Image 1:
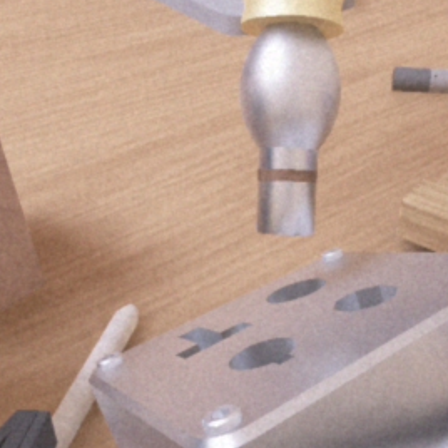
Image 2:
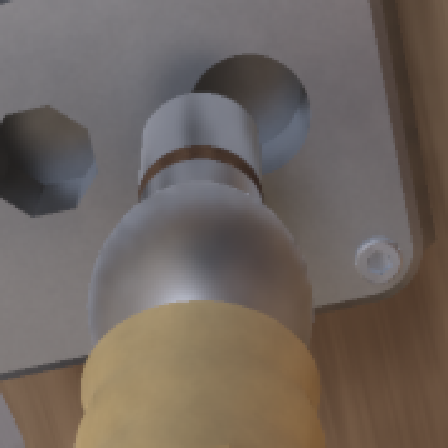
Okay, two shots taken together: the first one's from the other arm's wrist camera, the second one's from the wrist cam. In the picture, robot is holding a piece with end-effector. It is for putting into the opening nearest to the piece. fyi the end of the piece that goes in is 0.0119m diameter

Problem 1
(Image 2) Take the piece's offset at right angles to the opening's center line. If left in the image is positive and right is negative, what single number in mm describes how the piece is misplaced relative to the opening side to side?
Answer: +5.3 mm

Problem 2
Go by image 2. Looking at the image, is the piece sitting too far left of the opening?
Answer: Yes

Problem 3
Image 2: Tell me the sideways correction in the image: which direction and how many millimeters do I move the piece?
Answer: Right, 5.3 mm

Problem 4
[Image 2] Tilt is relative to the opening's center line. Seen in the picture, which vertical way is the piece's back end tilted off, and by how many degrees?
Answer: Down, 20.5°
